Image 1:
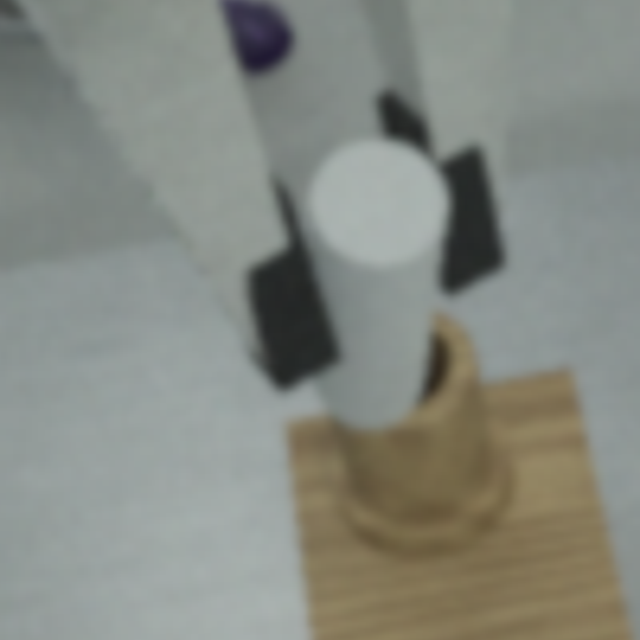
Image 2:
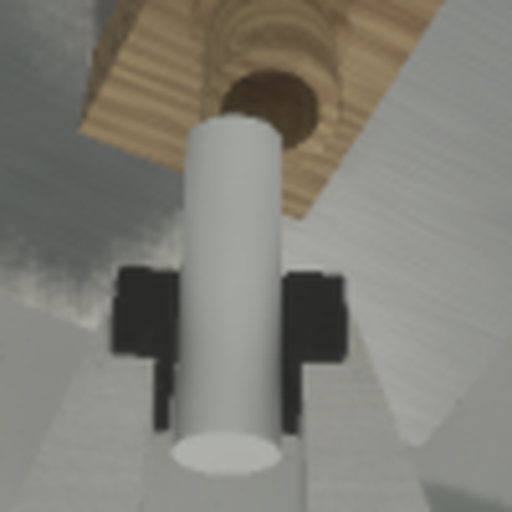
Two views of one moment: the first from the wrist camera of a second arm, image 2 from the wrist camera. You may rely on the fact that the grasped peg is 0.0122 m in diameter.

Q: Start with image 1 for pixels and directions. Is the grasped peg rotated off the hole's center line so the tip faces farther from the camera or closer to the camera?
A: farther
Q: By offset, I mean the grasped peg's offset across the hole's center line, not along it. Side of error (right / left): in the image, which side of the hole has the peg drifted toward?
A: Left
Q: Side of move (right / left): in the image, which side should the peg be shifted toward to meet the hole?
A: Right
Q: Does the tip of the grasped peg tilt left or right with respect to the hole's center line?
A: left
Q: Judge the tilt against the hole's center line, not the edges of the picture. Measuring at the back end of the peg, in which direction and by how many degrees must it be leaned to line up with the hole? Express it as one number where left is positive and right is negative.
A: +7°
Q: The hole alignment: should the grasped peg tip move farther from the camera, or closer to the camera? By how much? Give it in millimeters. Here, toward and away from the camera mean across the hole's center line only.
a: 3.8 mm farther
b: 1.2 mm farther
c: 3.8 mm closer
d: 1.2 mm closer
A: a
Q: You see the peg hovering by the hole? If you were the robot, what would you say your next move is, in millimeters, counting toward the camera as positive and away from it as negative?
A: -3.8 mm
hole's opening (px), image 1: (396, 364)
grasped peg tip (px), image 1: (368, 376)
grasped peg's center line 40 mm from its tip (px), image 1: (378, 213)
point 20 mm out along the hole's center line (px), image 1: (367, 245)
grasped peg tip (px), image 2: (234, 144)
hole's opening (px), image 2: (270, 112)
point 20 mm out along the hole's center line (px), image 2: (271, 207)
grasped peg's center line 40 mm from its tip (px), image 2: (226, 435)
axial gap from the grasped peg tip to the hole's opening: 3.9 mm
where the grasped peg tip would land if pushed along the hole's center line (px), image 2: (234, 126)
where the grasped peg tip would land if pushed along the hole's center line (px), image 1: (374, 398)
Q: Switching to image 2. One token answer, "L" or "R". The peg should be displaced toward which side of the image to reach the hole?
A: R
